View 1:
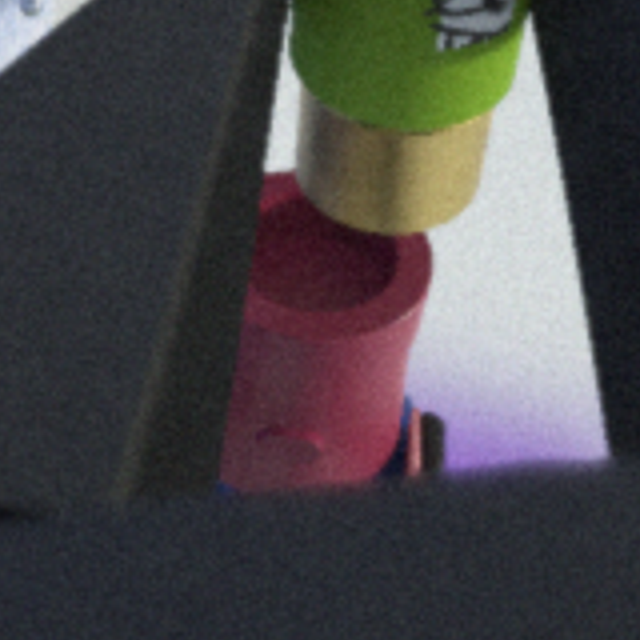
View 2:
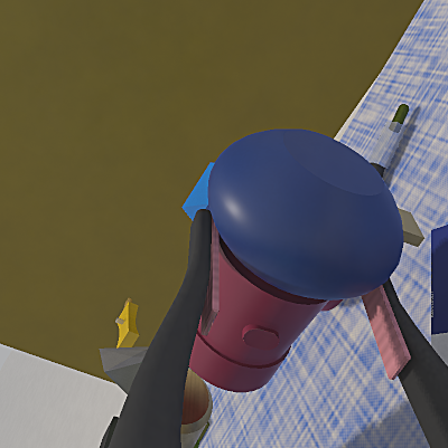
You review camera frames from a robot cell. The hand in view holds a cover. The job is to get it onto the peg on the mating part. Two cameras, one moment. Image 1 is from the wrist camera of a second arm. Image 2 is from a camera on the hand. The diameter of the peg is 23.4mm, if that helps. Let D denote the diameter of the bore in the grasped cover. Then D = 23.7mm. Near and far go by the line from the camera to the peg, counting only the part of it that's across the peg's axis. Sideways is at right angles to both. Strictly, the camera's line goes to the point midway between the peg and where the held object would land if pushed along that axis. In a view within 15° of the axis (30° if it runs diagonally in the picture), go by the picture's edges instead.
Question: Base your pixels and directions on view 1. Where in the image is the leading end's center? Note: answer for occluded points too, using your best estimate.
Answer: (315, 248)

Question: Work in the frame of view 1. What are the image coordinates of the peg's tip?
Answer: (386, 178)

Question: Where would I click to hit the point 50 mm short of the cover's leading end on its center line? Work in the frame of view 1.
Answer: (281, 451)

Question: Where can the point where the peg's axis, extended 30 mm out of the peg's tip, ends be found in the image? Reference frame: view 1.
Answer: (363, 332)

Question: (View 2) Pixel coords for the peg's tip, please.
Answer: (179, 393)

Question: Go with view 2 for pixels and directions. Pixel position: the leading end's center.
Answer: (225, 341)

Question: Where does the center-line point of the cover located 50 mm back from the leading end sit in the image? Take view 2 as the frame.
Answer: (298, 218)

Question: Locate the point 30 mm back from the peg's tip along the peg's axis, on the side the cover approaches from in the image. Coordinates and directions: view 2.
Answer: (211, 328)

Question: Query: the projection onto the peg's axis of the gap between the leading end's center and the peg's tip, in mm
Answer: 20.0 mm

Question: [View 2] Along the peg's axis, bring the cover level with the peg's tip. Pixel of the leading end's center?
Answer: (204, 382)

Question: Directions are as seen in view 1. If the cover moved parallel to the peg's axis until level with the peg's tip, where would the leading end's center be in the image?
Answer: (325, 141)

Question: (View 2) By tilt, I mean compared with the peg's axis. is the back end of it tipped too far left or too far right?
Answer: right

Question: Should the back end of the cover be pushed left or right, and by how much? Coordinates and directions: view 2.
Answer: Left, 2°

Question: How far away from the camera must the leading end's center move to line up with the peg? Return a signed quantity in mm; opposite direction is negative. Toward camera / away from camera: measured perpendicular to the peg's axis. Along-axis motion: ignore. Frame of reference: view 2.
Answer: -8.5

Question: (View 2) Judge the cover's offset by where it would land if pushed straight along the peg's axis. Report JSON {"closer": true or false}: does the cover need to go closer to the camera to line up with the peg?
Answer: {"closer": true}

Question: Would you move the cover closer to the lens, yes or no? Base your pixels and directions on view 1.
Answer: Yes

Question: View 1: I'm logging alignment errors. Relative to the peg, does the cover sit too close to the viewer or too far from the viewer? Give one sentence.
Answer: It sits too far from the viewer.
